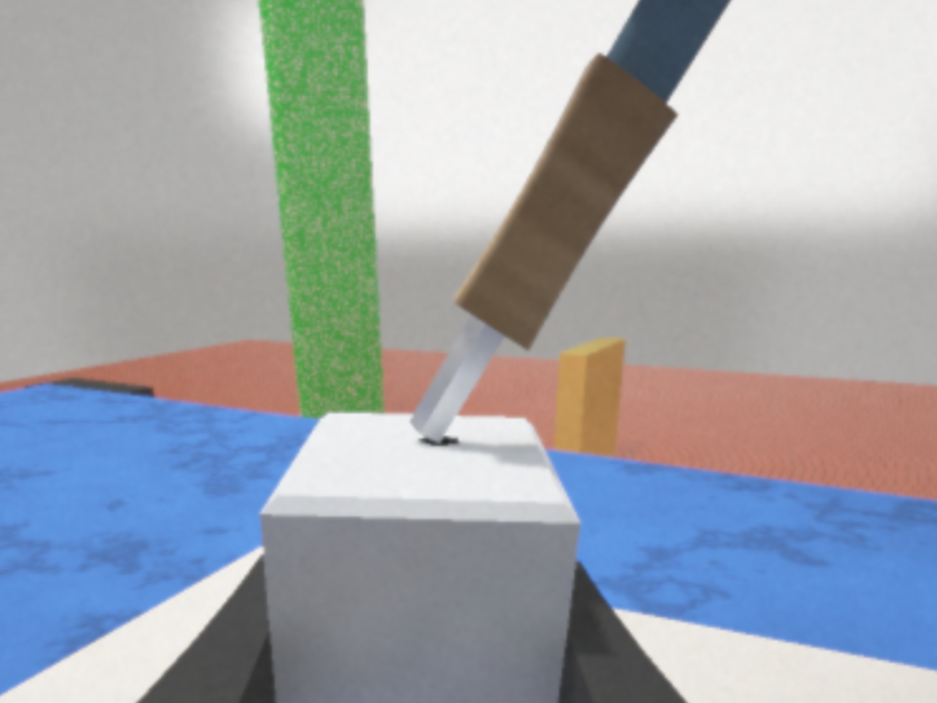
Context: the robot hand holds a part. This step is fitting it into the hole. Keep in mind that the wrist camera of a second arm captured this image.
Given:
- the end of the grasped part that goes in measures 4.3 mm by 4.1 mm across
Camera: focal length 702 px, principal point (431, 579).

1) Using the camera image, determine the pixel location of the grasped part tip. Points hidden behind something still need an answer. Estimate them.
(425, 432)

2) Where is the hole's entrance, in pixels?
(440, 440)

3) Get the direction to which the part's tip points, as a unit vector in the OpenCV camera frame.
[-0.51, 0.76, 0.40]

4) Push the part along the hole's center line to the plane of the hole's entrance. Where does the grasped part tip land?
(425, 441)

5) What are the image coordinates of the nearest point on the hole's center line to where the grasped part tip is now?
(440, 431)

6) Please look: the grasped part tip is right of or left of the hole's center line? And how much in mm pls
Left, 2 mm

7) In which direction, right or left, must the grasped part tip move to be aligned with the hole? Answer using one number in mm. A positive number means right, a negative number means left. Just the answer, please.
2

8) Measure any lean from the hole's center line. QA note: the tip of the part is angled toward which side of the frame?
Left

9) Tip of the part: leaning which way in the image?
Left

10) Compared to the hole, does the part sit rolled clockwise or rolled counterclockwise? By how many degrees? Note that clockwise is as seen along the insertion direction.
Can't tell exactly from this view: probably between 9 degrees clockwise and 23 degrees counterclockwise. A closer look or another angle would help.
